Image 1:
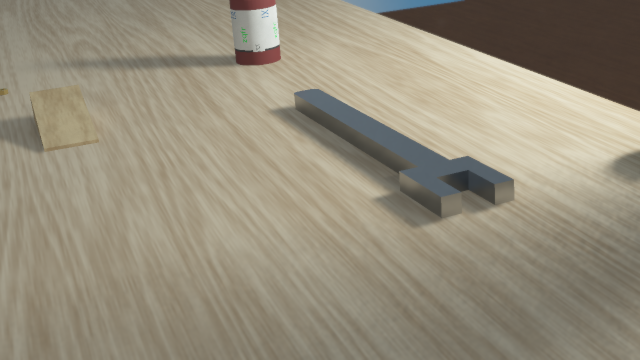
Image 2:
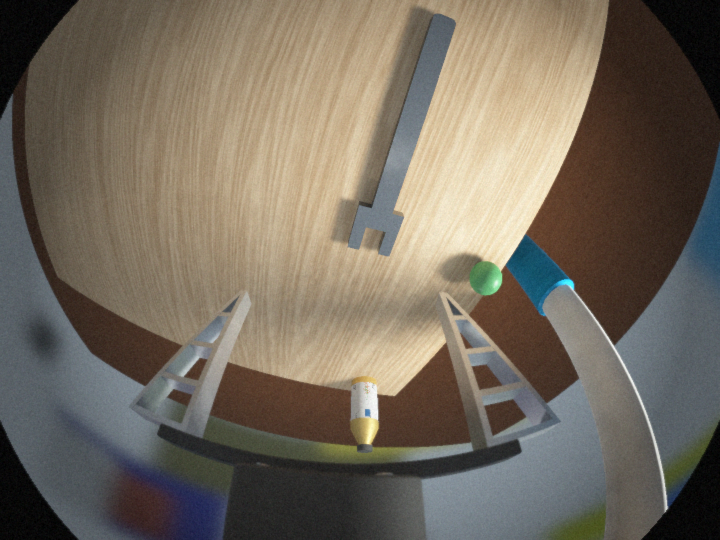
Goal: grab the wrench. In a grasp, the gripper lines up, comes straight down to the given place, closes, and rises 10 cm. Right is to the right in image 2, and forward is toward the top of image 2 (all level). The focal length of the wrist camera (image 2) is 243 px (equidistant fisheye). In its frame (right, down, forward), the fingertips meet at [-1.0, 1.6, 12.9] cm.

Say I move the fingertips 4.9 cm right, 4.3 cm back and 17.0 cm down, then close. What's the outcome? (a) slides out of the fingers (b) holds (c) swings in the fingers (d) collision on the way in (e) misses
c

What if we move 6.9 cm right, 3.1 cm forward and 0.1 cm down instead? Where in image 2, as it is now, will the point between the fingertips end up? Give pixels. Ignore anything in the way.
[477, 249]

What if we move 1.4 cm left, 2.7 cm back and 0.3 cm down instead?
[320, 328]
